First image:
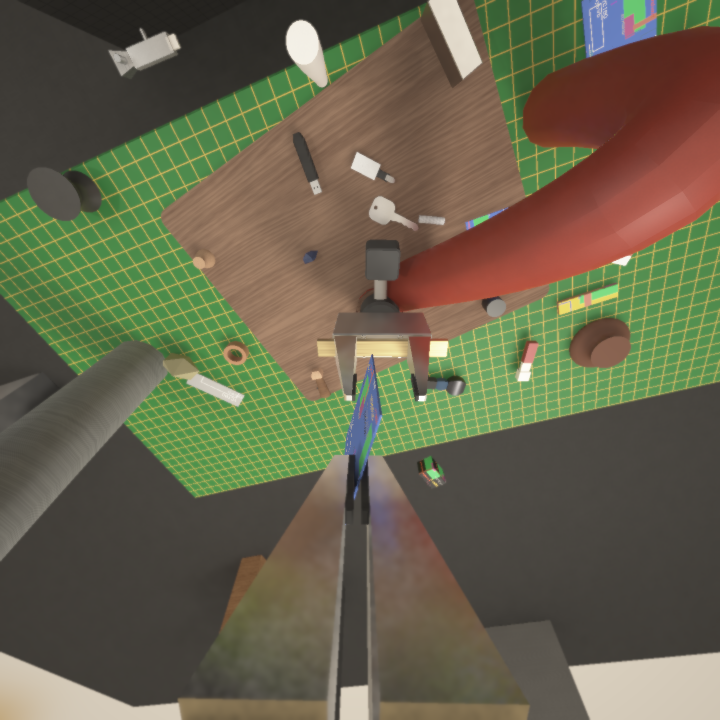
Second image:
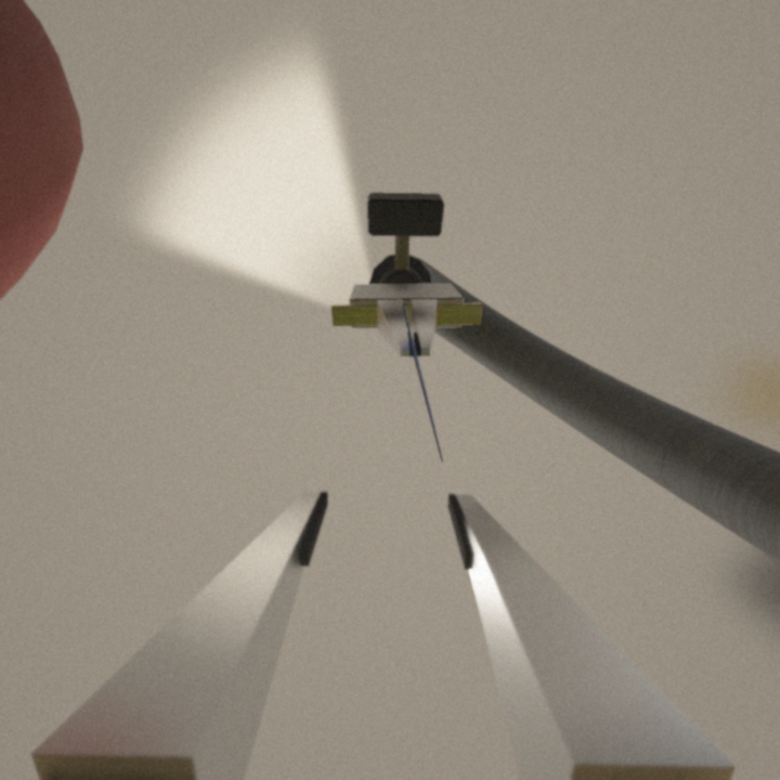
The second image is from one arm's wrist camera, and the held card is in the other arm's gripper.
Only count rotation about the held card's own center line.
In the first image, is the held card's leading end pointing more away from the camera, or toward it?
away
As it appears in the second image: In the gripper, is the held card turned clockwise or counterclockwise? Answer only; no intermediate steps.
counterclockwise
